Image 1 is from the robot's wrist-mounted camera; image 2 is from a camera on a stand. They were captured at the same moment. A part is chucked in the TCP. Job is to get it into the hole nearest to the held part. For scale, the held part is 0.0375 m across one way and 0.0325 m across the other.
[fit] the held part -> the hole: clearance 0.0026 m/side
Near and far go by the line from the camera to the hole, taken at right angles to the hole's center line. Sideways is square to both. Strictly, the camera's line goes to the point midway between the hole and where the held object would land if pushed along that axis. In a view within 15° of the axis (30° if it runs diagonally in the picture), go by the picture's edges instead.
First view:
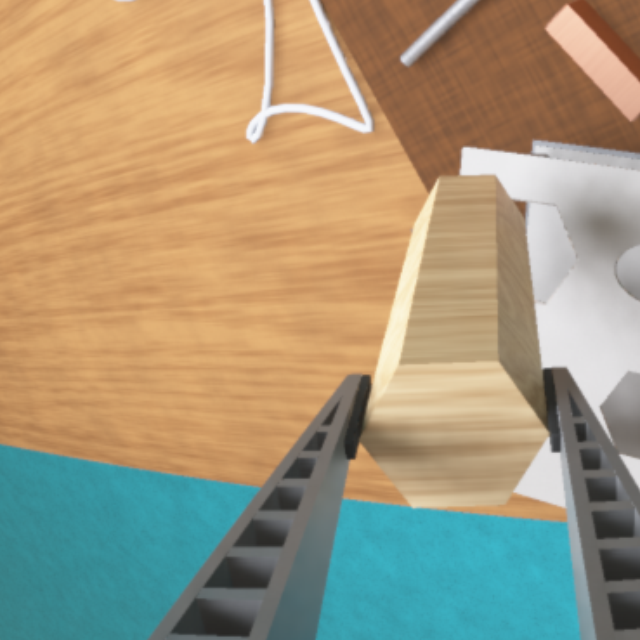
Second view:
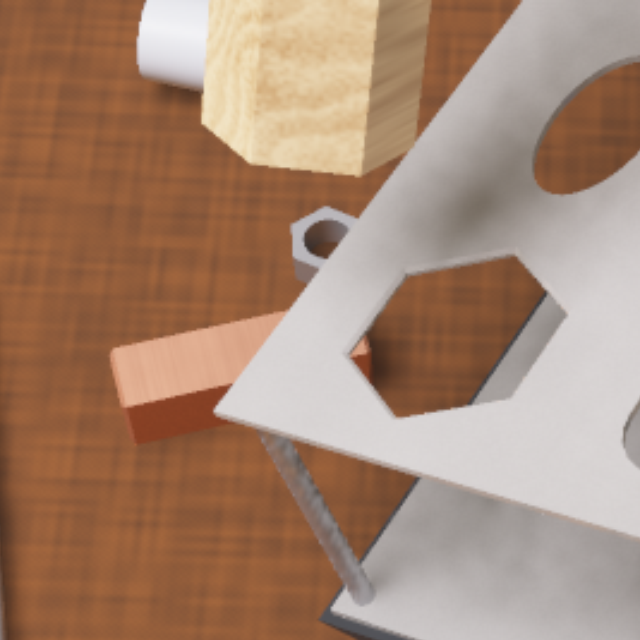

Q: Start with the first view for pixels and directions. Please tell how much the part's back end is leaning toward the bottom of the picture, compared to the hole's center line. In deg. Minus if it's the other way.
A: 17.6

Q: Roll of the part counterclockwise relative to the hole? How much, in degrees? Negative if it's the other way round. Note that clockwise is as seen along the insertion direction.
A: 5.3

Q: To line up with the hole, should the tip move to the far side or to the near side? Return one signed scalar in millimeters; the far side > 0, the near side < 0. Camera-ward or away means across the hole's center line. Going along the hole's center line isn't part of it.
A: 5.7

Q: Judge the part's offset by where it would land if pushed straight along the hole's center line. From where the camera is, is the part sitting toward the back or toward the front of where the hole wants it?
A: front

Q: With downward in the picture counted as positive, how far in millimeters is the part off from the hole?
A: -14.3 mm

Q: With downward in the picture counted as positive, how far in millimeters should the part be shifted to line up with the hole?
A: +14.3 mm

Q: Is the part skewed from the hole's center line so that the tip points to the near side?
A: no
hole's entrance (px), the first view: (525, 250)
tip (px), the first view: (469, 221)
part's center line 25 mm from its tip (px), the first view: (467, 244)
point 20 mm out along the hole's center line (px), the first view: (500, 256)
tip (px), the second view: (308, 134)
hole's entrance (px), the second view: (455, 331)
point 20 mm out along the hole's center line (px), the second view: (422, 257)
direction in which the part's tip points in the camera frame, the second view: [-0.16, 0.85, 0.51]
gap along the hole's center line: 46.2 mm
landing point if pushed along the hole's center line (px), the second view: (392, 311)
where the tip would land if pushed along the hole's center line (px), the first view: (530, 211)

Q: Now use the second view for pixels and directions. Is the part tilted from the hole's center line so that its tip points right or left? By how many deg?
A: left, 28.3°

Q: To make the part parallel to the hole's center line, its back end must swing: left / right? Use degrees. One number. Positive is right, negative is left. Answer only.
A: -28.3
